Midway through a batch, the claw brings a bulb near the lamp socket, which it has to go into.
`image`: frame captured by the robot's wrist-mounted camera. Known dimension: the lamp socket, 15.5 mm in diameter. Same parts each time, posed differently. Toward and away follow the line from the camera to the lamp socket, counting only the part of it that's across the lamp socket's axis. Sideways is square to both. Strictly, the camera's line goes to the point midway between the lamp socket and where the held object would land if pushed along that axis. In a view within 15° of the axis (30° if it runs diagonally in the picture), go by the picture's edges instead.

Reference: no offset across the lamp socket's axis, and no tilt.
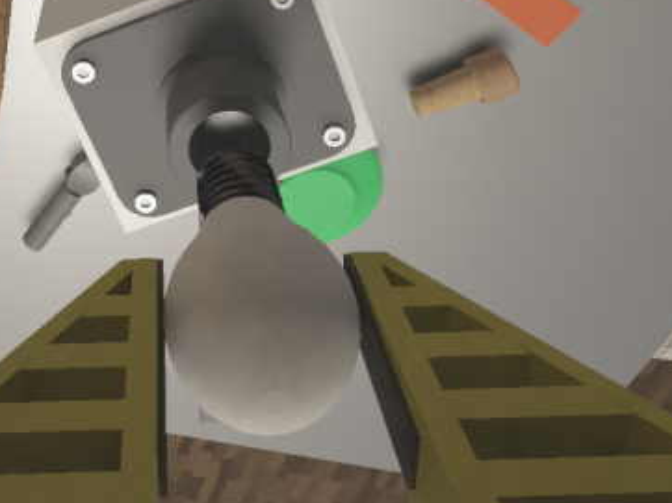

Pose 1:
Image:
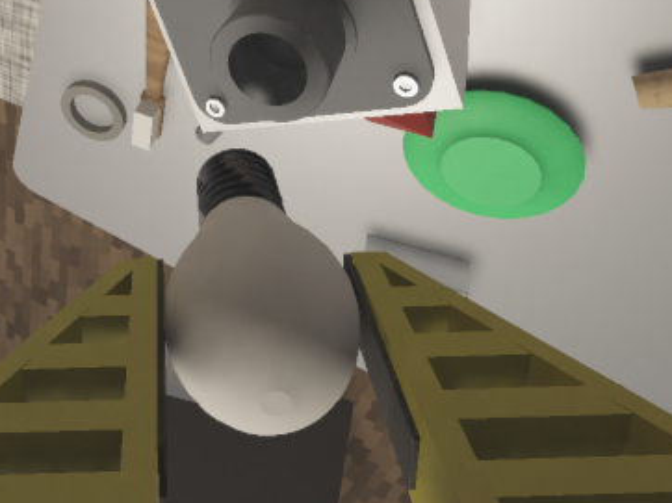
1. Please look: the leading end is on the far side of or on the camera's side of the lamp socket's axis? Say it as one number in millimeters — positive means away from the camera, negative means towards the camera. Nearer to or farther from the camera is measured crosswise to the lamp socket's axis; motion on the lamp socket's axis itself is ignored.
10.9

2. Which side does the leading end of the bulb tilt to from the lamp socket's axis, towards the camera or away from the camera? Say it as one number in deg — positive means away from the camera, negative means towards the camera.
16.3

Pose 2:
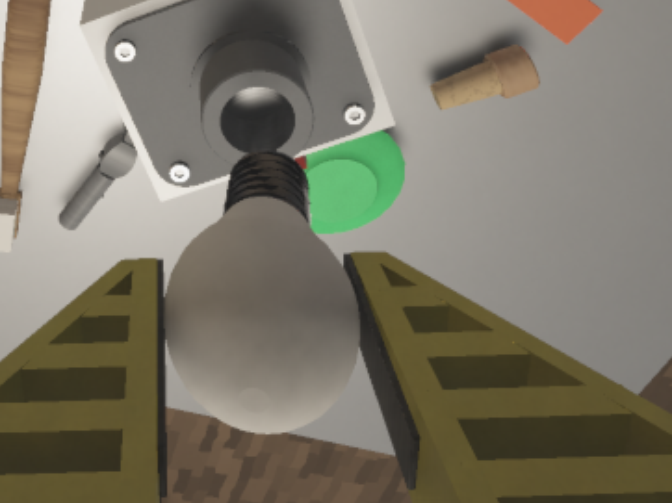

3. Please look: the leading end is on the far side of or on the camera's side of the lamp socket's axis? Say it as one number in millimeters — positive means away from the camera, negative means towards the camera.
-1.9

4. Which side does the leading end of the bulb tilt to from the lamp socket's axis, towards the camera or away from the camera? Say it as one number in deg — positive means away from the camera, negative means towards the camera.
2.0

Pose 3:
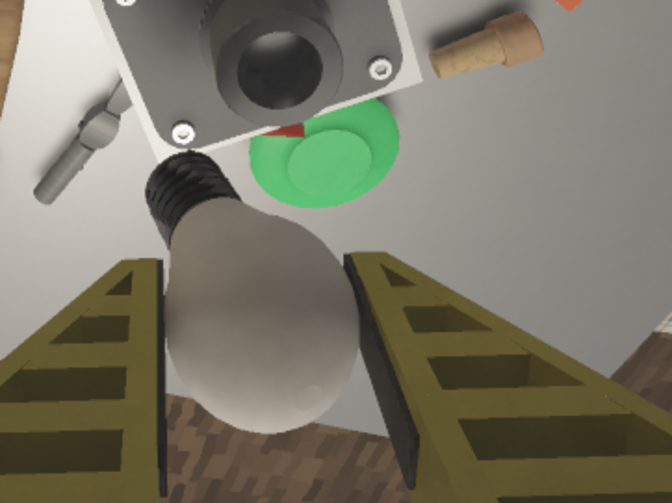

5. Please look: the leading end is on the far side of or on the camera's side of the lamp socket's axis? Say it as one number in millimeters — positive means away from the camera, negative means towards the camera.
11.5

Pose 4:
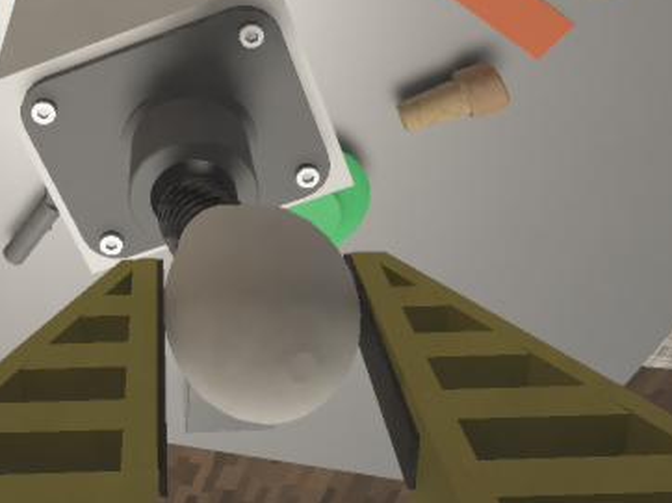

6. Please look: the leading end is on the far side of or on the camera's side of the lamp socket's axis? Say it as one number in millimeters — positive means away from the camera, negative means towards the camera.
0.2

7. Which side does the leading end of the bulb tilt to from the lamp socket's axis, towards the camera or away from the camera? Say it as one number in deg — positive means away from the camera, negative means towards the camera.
12.9

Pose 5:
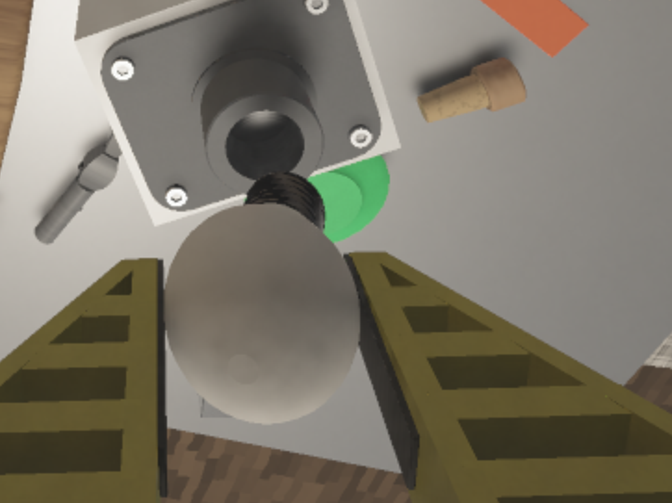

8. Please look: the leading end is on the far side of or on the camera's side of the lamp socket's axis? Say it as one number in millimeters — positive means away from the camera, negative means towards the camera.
1.9

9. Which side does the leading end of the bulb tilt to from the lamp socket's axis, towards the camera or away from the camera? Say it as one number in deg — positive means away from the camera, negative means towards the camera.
15.7

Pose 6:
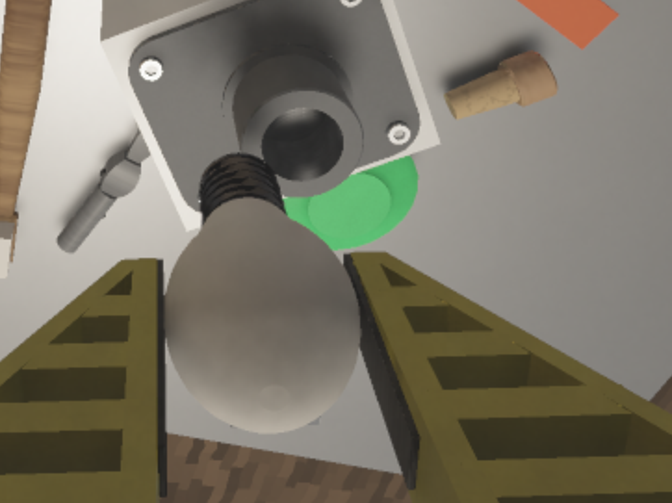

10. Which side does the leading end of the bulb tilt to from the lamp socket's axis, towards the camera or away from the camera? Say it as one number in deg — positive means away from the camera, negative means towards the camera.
2.2
